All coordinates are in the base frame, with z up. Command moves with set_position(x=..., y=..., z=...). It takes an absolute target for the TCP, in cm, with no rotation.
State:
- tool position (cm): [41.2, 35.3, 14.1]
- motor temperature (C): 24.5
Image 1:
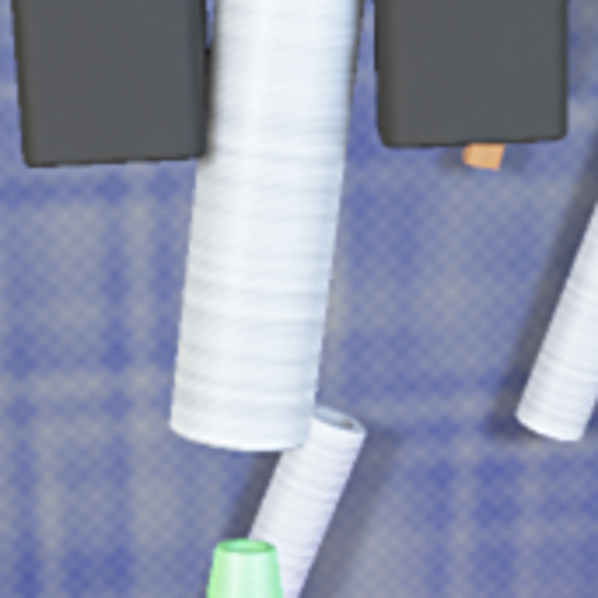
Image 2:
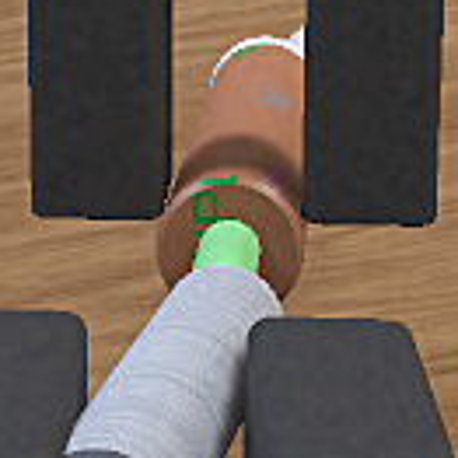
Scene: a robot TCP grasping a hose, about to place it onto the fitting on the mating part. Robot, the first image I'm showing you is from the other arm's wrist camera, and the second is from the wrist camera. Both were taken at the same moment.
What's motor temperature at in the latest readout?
24.5 C
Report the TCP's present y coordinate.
35.3 cm
